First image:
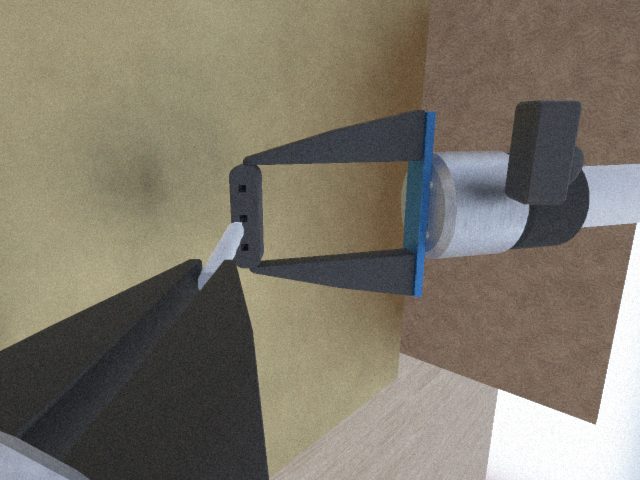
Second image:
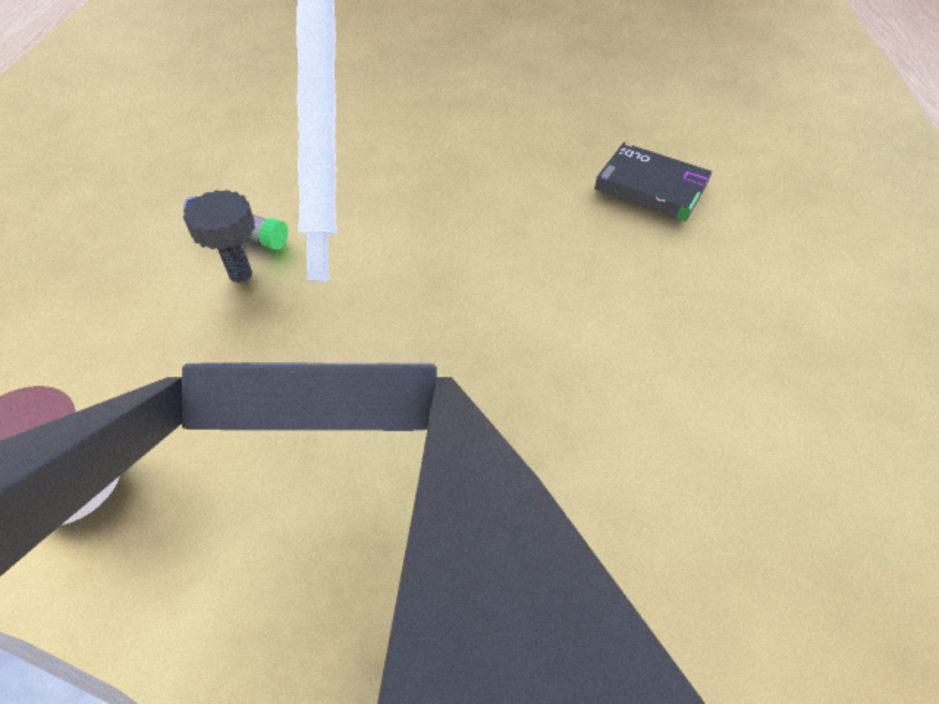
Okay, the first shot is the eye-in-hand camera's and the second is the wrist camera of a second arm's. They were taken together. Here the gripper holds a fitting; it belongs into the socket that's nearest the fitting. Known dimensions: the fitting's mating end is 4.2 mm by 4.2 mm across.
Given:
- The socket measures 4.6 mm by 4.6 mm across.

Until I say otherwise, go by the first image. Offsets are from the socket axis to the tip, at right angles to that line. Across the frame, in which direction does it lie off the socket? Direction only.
right

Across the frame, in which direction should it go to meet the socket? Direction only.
left

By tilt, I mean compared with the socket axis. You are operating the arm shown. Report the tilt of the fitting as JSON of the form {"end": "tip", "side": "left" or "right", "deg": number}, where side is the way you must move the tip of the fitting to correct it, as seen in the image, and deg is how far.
{"end": "tip", "side": "right", "deg": 4}

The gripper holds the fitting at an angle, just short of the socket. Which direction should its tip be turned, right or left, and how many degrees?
Right, 4 degrees

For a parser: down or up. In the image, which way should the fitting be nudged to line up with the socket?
down

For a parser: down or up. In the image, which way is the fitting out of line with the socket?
up
